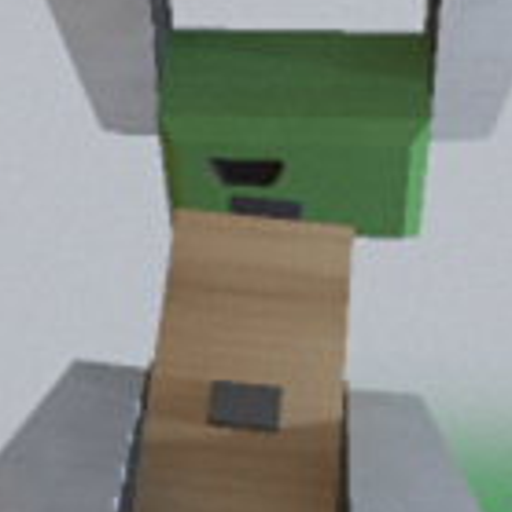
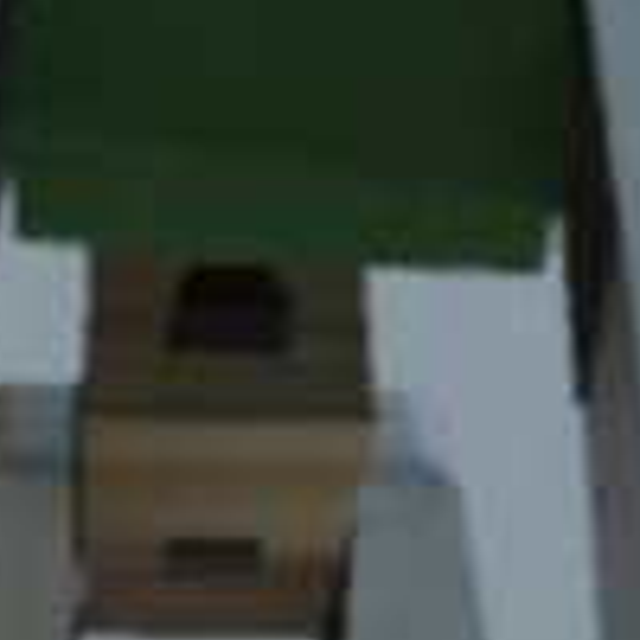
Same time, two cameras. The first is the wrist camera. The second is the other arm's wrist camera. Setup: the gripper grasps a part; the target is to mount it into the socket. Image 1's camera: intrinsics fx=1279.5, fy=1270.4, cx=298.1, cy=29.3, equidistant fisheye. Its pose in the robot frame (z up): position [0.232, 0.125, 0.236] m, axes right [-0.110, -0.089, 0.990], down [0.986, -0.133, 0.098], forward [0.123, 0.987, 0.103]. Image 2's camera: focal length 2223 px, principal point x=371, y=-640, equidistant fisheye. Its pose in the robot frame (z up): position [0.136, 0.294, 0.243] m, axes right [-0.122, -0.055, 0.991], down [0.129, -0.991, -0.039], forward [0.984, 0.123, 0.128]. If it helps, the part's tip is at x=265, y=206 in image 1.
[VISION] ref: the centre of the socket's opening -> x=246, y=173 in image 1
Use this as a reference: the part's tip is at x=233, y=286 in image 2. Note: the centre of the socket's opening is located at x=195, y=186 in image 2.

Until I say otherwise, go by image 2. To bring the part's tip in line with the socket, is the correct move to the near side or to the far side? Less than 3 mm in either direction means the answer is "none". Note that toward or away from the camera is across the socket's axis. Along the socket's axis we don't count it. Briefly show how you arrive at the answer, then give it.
Image 2: tip at x=233, y=286, socket at x=195, y=186
Image 1: tip at x=265, y=206, socket at x=246, y=173
Let g be the gap along the axis, d the offset away from image 2's camera, and s the offset to the right in image 2
s ≈ 2.4 mm
In image 2 it looks 6.1 mm out along the axis: 0.65 g - 0.76 d + 0.01 s = 6.1
In image 1 it looks 3.4 mm out along the axis: 0.76 g + 0.65 d - 0.03 s = 3.4
Solving: g = 6.6 mm, d = -2.4 mm
=> none

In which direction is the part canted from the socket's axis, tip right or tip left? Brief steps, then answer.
Tip at x=233, y=286
30 mm back along its center line: x=208, y=485
If it were straight, that would be at x=223, y=537
The difference has a component of 16.7 px left
At about 14.22 px/mm, that's 16.7 / 14.22 = 1.2 mm
Its tail end leans asin(1.2 / 30) = 2° that way, so its tip points right
=> Right

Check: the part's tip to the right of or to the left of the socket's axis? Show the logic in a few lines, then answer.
Tip at x=233, y=286, socket at x=195, y=186
Gap along the axis ≈ 6.6 mm
Pushed straight in, it lands at x=235, y=219
Its miss has a component of 41.8 px right
Scale that way ≈ 17.07 px/mm
Offset = 41.8 / 17.07 = 2.4 mm
=> Right

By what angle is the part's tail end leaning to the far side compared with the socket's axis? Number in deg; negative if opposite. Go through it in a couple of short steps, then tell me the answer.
Tip at x=233, y=286
30 mm back along its center line: x=208, y=485
If it were straight, that would be at x=223, y=537
The difference has a component of 49.1 px to the far side
At about 11.55 px/mm, that's 49.1 / 11.55 = 4.3 mm
Its tail end leans asin(4.3 / 30) = 8° that way, so its tip points to the near side
=> 8
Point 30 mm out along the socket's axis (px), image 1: x=228, y=407
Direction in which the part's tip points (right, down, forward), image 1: [0.08, -0.78, 0.62]
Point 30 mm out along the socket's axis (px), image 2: x=190, y=459
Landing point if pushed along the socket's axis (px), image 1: x=268, y=159

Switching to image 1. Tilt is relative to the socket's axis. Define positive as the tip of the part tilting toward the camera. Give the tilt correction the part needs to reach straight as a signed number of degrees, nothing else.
-8
